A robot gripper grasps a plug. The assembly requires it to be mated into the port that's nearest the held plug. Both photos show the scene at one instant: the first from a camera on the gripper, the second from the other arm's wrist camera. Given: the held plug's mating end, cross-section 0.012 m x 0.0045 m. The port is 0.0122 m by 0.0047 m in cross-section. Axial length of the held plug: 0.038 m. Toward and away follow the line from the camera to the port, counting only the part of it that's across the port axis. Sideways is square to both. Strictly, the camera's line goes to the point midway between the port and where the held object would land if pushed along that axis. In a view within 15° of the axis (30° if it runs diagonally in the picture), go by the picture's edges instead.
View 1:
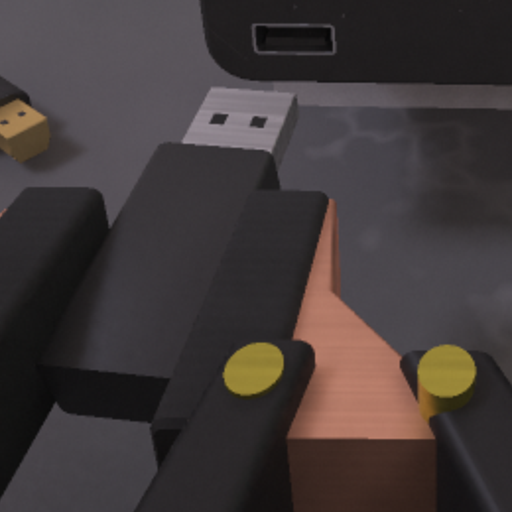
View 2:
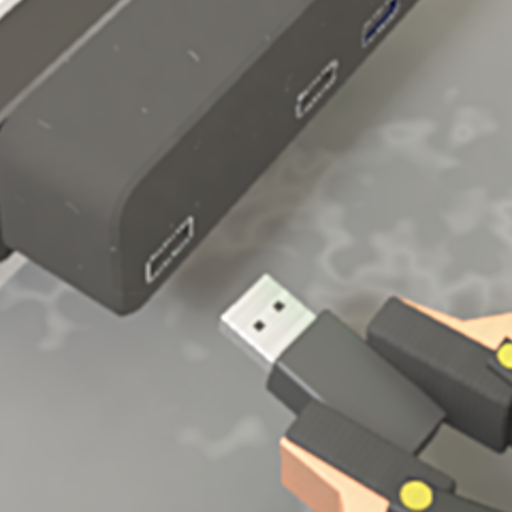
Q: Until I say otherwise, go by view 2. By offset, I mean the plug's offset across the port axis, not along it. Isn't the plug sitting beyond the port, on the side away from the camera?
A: No
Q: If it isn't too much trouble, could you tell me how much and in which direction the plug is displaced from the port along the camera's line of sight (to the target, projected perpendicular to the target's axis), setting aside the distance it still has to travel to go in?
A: 1 mm toward the camera
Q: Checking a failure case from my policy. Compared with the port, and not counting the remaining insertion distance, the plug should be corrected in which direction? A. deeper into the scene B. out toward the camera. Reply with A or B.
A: A
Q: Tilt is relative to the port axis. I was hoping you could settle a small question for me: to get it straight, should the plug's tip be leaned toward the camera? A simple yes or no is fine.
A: No
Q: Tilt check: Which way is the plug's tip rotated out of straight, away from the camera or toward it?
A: The tip is rotated 7° toward the camera.
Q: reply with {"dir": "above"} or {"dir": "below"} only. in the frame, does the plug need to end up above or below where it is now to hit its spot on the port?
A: {"dir": "above"}
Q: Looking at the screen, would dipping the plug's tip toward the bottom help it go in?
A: Yes
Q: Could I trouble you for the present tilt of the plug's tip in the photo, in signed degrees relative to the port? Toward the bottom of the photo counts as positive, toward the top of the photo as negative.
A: -10°
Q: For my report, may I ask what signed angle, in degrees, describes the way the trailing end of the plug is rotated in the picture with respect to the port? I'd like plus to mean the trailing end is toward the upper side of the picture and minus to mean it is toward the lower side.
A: -10°
